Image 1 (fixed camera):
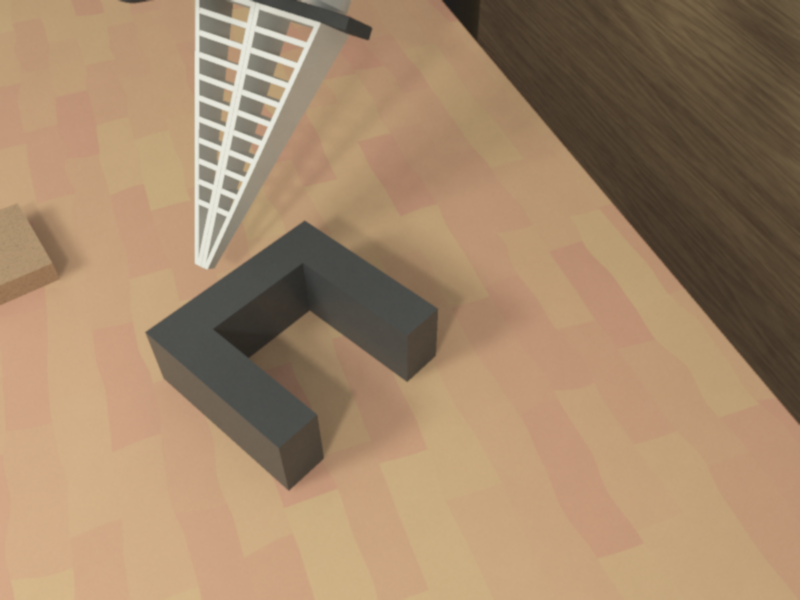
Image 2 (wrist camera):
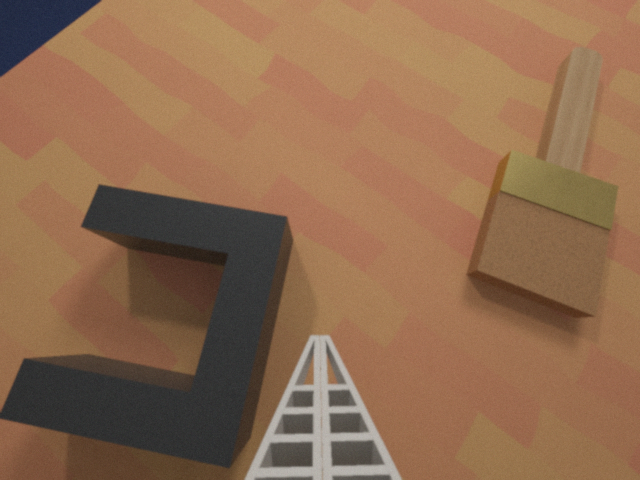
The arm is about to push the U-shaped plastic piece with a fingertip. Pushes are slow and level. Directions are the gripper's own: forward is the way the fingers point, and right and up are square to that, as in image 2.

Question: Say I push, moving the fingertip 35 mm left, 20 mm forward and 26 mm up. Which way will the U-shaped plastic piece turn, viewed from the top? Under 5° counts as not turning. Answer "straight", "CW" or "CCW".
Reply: CCW

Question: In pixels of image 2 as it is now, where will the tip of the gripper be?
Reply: [240, 266]

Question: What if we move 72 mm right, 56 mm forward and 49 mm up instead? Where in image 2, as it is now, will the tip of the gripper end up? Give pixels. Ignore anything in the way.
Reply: [454, 193]

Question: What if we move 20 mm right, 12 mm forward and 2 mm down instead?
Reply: [363, 327]
